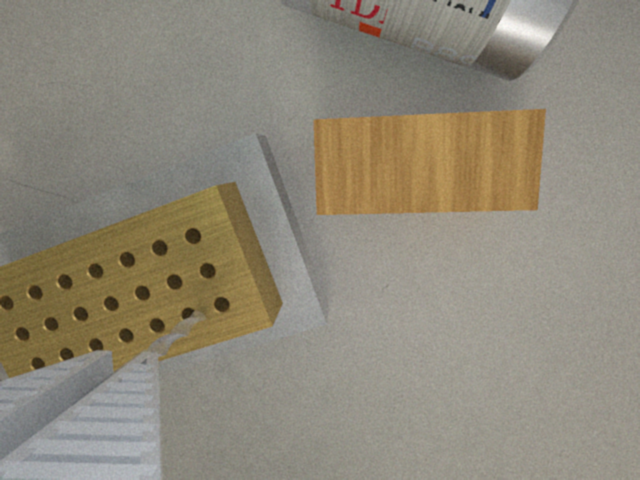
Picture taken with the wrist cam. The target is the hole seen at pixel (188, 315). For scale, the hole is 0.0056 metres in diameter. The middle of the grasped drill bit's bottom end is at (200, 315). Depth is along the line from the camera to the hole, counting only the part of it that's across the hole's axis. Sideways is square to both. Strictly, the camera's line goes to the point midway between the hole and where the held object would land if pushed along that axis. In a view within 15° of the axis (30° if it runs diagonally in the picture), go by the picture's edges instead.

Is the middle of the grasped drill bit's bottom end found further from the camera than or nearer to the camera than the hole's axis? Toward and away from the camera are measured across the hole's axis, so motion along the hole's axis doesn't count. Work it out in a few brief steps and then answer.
Leading end at (200, 315), hole at (188, 315)
Gap along the axis ≈ 0.4 mm
Pushed straight in, it lands at (200, 315)
Its miss has a component of 8.9 px nearer to the camera
Scale that way ≈ 2.56 px/mm
Offset = 8.9 / 2.56 = 3.5 mm
Final answer: Nearer
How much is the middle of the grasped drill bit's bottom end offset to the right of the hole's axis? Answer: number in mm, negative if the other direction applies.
2.9
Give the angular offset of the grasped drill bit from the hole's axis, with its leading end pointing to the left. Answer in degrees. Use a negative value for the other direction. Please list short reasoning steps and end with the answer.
Leading end at (200, 315)
20 mm back along its center line: (169, 340)
If it were straight, that would be at (175, 340)
The difference has a component of 5.0 px to the left
At about 3.3 px/mm, that's 5.0 / 3.3 = 1.5 mm
Its back end leans asin(1.5 / 20) = 4° that way, so its leading end points to the right
Final answer: -4
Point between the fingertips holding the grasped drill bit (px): (128, 366)
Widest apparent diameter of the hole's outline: 16 px
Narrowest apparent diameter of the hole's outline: 14 px
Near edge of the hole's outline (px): (193, 310)
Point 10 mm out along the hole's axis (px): (176, 327)
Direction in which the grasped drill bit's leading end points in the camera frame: [0.19, -0.20, 0.96]
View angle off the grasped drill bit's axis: 35°
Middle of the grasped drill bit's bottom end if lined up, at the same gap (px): (187, 316)
